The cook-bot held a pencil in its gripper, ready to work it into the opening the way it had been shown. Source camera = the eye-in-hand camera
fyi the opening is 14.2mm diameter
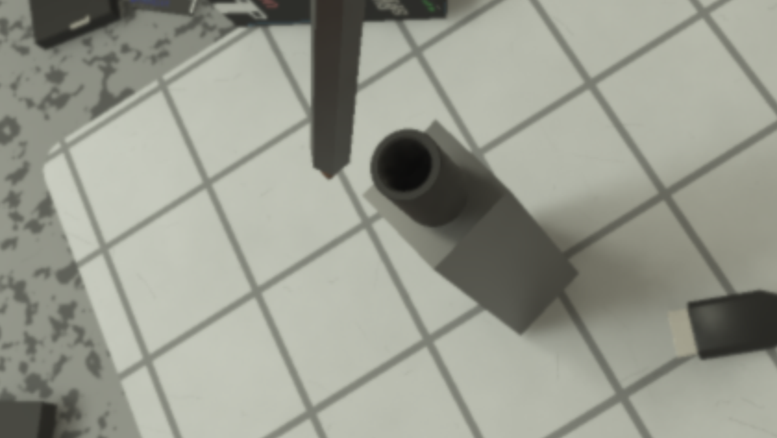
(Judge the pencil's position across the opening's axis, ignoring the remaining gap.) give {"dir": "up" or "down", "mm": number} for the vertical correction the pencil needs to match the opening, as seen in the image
{"dir": "up", "mm": 14}
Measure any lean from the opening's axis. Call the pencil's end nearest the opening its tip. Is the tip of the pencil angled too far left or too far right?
Too far left
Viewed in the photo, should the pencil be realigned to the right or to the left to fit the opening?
Right
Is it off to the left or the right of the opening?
left
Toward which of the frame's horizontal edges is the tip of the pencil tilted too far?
Toward the bottom edge
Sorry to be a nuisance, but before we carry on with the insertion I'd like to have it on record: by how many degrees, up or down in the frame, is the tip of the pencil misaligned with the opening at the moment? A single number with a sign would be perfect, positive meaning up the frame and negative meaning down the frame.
-1.9°
